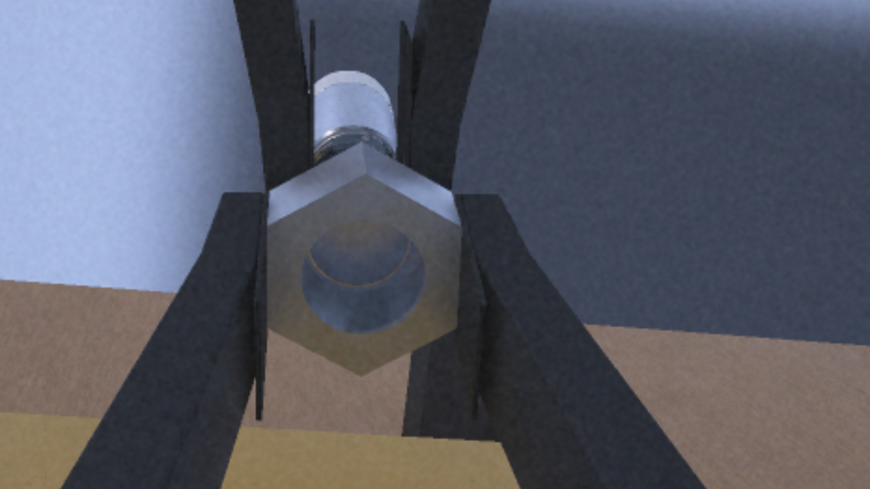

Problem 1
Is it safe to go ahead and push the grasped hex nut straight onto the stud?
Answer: Yes. It's lined up and straight, so slide it straight on.
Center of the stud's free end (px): (358, 239)
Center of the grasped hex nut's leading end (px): (359, 239)
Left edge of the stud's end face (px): (308, 244)
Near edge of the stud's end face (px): (354, 192)
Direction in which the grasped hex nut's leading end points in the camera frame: [-0.04, -0.34, 0.94]
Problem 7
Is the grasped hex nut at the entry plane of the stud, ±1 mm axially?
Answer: Yes
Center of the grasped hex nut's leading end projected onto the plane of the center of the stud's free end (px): (359, 238)
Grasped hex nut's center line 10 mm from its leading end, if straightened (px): (361, 261)
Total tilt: 0°
